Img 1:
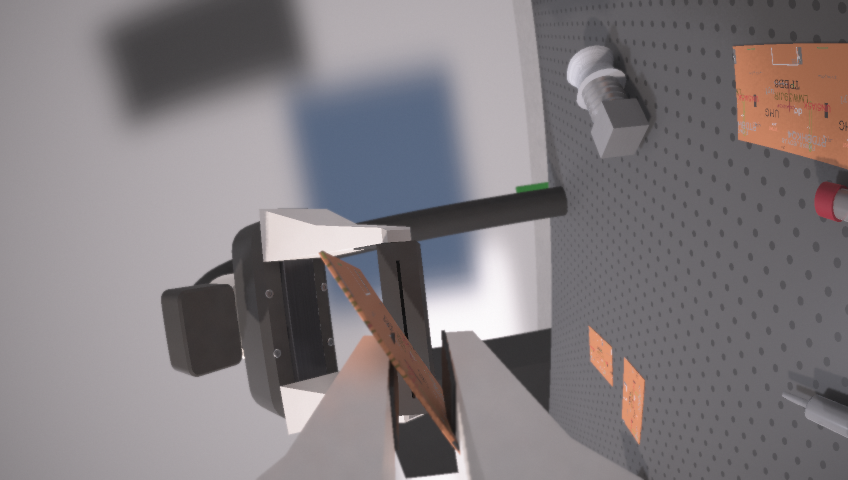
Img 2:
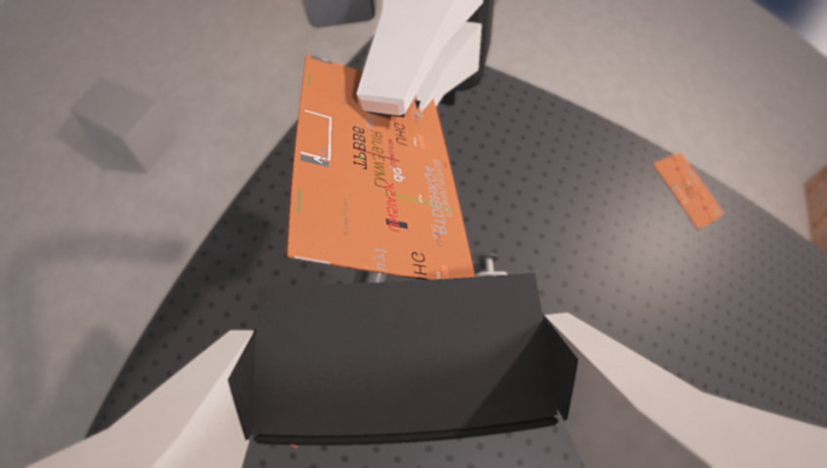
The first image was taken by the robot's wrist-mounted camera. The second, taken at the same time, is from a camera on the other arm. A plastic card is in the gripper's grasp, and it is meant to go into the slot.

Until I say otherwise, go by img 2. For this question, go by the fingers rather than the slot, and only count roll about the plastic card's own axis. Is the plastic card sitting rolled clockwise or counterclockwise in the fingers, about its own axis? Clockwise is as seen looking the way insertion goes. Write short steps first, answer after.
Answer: Across its leading end, its midline runs from x=293, y=257 to x=472, y=286
Square in the fingers, that would run from x=293, y=285 to x=490, y=261
So it's rolled about 31° counterclockwise
Final answer: counterclockwise
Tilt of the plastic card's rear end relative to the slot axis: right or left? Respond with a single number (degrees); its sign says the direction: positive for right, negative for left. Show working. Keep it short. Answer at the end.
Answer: Leading end at x=391, y=274
50 mm back along its center line: x=378, y=138
If it were straight, that would be at x=384, y=125
The difference has a component of 7.3 px left
At about 3.13 px/mm, that's 7.3 / 3.13 = 2.3 mm
Its rear end leans asin(2.3 / 50) = 3° that way, so its leading end points right
Final answer: -3
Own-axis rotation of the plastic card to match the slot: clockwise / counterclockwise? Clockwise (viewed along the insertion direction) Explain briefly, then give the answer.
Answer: Across its leading end, its midline runs from x=293, y=257 to x=472, y=286
Matched to the slot, that would run from x=292, y=282 to x=489, y=264
So it's rolled about 28° counterclockwise
Final answer: clockwise
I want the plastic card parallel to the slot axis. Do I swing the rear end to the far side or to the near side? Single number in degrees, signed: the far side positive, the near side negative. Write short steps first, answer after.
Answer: Leading end at x=391, y=274
50 mm back along its center line: x=378, y=138
If it were straight, that would be at x=384, y=125
The difference has a component of 11.7 px to the far side
At about 2.05 px/mm, that's 11.7 / 2.05 = 5.7 mm
Its rear end leans asin(5.7 / 50) = 7° that way, so its leading end points to the near side
Final answer: -7
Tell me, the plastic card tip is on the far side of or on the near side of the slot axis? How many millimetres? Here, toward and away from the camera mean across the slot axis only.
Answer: near side, 1.9 mm
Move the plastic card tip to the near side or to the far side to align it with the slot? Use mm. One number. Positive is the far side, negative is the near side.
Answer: +1.9
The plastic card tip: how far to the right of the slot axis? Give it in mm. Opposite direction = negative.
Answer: -1.4
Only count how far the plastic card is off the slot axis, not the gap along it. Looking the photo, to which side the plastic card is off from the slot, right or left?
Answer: Left
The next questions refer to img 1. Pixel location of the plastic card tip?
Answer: x=399, y=329
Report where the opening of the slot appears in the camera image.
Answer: x=405, y=331
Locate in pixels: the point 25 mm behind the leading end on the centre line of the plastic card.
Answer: x=400, y=337
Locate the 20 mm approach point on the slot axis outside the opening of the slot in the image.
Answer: x=400, y=340
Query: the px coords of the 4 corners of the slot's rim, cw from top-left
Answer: x=396, y=263, x=399, y=262, x=415, y=395, x=412, y=396
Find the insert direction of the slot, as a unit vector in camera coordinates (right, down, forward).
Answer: [0.04, 0.05, 1.00]
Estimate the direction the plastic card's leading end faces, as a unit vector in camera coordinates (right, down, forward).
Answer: [-0.07, 0.10, 0.99]
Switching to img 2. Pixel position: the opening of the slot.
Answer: x=397, y=291
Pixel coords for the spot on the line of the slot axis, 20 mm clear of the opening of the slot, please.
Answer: x=393, y=223
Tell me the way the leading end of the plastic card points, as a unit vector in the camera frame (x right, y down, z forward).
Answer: [0.12, 0.82, -0.55]
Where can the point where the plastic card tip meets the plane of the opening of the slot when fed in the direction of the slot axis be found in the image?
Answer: x=392, y=289
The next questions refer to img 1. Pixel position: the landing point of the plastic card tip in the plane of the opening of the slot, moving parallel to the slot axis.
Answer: x=400, y=328
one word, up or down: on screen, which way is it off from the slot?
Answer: up
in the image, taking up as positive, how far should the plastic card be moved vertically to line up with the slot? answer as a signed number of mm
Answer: -1.2 mm
